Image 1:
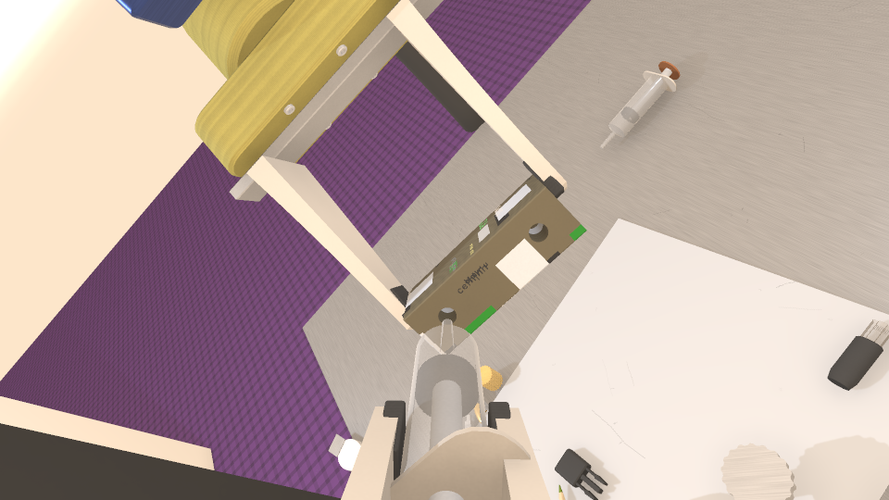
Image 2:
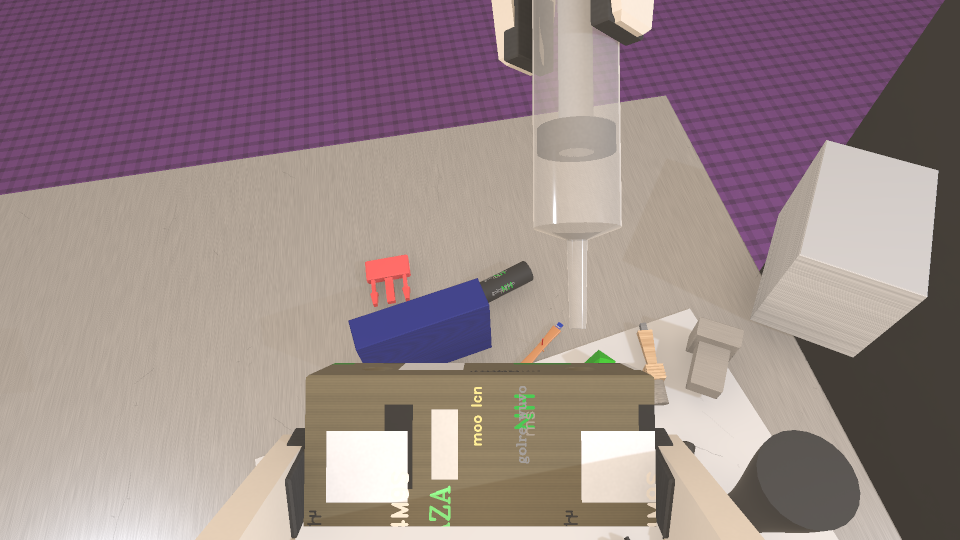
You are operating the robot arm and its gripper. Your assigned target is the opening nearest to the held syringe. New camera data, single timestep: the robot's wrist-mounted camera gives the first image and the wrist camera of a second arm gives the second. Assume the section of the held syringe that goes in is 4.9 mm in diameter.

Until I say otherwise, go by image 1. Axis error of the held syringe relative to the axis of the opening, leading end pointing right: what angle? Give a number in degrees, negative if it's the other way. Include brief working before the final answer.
Leading end at x=447, y=323
50 mm back along its center line: x=446, y=394
If it were straight, that would be at x=446, y=394
The difference has a component of 0.3 px right
At about 3.41 px/mm, that's 0.3 / 3.41 = 0.1 mm
Its rear end leans asin(0.1 / 50) = 0° that way
=> 0
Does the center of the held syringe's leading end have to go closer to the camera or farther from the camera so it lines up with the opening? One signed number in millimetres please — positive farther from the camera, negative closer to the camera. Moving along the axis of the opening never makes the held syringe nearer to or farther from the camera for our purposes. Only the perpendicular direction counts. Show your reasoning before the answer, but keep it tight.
Image 1: leading end at x=447, y=323, opening at x=447, y=316
Image 2: leading end at x=577, y=328, opening at x=581, y=368
Let g be the gap along the axis, d the offset away from image 1's camera, and s the offset to the right in image 1
s ≈ 0.0 mm
In image 1 it looks 2.8 mm out along the axis: 0.4 g + 0.92 d = 2.8
In image 2 it looks 9.5 mm out along the axis: 0.99 g + 0.1 d + 0.07 s = 9.5
Solving: g = 9.7 mm, d = -1.2 mm
=> 1.2
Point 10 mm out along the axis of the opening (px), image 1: x=447, y=326
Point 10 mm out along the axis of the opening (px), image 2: x=580, y=327
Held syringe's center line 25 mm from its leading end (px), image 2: x=576, y=225
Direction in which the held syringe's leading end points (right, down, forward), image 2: [0.00, 1.00, -0.05]
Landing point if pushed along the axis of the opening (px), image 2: x=578, y=369
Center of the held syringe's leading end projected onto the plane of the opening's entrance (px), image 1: x=447, y=313
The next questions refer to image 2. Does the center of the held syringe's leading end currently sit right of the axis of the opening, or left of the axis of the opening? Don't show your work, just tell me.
Left
